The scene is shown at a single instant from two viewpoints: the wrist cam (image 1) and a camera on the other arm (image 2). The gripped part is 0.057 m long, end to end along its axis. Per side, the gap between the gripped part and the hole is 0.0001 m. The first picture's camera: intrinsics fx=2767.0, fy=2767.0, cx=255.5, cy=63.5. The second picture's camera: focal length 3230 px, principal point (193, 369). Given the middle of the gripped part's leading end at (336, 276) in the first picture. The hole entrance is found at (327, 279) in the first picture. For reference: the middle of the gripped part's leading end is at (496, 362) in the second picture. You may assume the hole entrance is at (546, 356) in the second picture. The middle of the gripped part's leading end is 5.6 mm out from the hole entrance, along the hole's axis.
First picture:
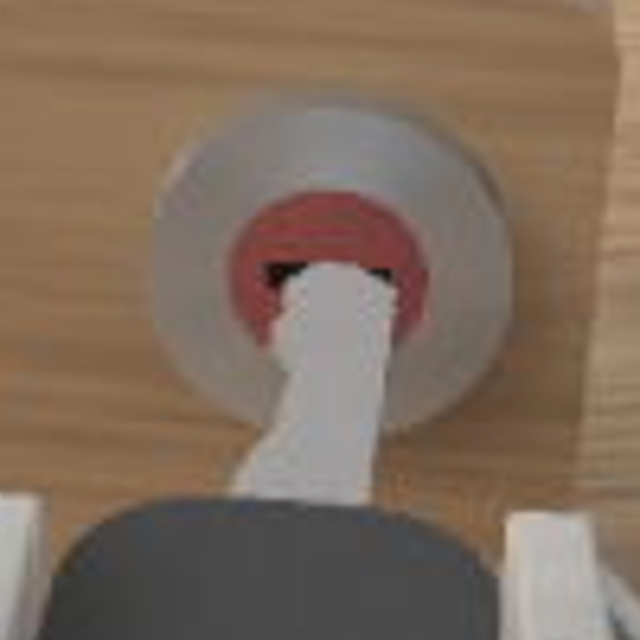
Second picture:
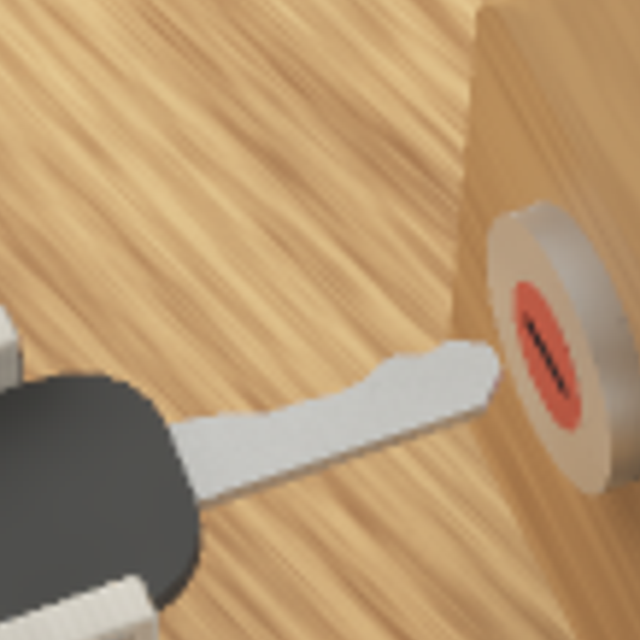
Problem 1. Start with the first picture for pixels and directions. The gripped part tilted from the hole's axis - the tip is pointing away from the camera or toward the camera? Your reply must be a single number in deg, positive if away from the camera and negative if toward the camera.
-3
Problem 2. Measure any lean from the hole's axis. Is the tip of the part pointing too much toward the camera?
Yes
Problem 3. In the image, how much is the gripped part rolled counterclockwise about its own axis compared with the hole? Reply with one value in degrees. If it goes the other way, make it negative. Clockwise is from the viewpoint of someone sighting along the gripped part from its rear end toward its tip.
2
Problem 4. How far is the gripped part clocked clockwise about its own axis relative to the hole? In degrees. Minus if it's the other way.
-2
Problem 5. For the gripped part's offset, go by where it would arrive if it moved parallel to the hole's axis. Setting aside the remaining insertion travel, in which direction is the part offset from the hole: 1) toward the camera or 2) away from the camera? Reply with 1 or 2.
1
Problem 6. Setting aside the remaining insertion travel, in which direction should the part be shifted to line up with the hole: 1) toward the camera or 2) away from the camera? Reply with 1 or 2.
2
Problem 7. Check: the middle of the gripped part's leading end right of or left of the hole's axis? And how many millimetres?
right, 0.6 mm
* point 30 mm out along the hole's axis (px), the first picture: (306, 489)
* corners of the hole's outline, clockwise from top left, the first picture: (267, 260), (390, 270), (388, 298), (265, 288)
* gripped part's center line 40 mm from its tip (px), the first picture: (276, 614)
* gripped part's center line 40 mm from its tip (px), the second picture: (82, 501)
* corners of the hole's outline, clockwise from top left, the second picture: (527, 311), (568, 387), (566, 401), (525, 325)
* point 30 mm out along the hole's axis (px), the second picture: (246, 459)
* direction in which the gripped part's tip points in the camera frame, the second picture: [0.94, -0.31, 0.11]
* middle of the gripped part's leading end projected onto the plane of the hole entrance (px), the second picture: (552, 343)
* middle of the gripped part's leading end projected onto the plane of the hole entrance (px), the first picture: (339, 242)
